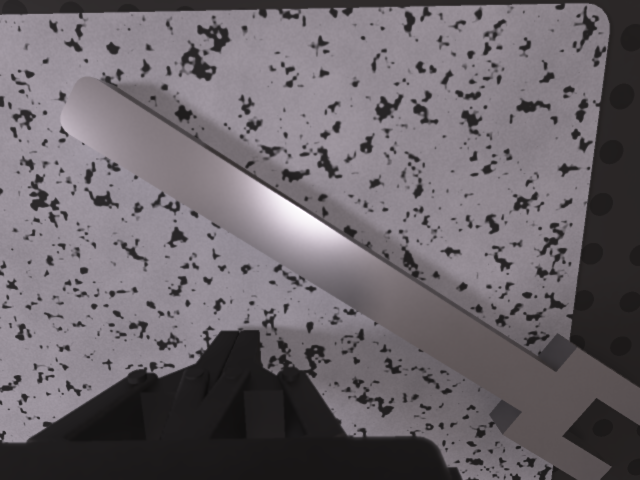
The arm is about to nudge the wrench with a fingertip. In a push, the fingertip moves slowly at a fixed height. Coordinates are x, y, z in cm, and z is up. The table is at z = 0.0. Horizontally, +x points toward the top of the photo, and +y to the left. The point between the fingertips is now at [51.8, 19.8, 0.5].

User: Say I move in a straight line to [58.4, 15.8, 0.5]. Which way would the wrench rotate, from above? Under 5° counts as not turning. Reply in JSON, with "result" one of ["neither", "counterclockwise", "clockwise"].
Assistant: {"result": "clockwise"}
